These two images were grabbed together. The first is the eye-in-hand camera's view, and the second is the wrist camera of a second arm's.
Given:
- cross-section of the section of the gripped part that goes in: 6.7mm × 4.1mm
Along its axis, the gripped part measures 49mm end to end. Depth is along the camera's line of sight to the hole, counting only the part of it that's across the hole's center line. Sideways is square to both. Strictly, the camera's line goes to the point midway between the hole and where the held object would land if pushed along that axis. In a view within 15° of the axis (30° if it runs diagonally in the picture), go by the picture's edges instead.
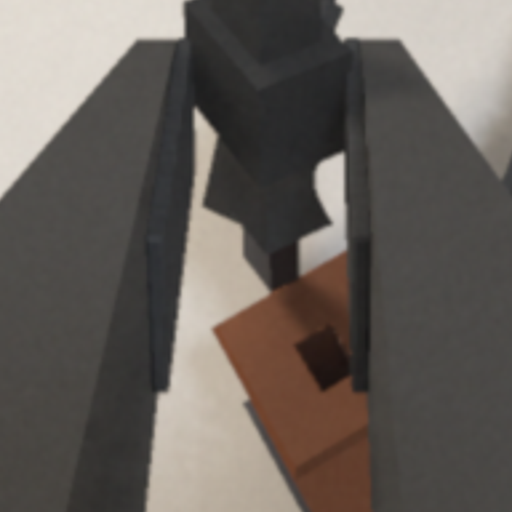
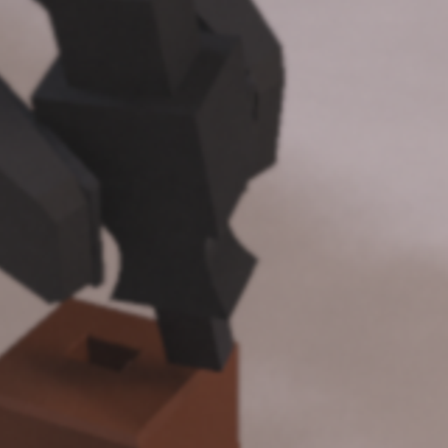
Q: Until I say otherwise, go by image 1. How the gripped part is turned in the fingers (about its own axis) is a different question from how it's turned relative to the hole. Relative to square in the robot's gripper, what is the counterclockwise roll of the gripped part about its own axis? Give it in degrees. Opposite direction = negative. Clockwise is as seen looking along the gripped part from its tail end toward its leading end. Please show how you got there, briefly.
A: Across its leading end, its midline runs from (256, 276) to (285, 262)
Square in the fingers, that would run from (254, 269) to (287, 269)
So it's rolled about 31° counterclockwise
=> 31
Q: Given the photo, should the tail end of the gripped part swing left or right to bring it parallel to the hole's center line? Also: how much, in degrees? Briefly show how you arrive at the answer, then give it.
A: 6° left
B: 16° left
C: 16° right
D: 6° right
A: Leading end at (271, 269)
30 mm back along its center line: (267, 88)
If it were straight, that would be at (197, 118)
The difference has a component of 76.3 px right
At about 9.1 px/mm, that's 76.3 / 9.1 = 8.4 mm
Its tail end leans asin(8.4 / 30) = 16° that way, so its leading end points left
=> B
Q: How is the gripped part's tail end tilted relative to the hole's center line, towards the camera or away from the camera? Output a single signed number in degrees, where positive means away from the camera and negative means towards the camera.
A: 1
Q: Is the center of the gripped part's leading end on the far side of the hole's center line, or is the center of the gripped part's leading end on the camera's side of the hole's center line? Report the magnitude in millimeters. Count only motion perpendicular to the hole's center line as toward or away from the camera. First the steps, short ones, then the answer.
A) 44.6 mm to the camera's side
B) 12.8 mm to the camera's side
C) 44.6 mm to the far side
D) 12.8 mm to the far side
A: Image 1: leading end at (271, 269), hole at (326, 357)
Image 2: leading end at (201, 355), hole at (102, 352)
Let g be the gap along the axis, d the offset away from image 1's camera, and s the offset to the right in image 1
s ≈ -1.4 mm
In image 1 it looks 12.3 mm out along the axis: 0.56 g + 0.83 d = 12.3
In image 2 it looks -1.1 mm out along the axis: 0.84 g - 0.33 d - 0.42 s = -1.1
Solving: g = 3.0 mm, d = 12.8 mm
=> D
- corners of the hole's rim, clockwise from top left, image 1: (294, 344), (330, 323), (359, 370), (321, 392)
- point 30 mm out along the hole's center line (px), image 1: (256, 210)
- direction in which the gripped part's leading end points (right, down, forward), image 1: [0.00, 0.78, 0.63]
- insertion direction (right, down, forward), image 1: [0.25, 0.68, 0.69]
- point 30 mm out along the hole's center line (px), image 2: (85, 109)
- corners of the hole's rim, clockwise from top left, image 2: (63, 355), (86, 334), (141, 349), (119, 371)
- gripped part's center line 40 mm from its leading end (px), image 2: (133, 59)
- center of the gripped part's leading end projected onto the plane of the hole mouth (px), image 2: (201, 378)
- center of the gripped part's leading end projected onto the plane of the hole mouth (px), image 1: (277, 282)
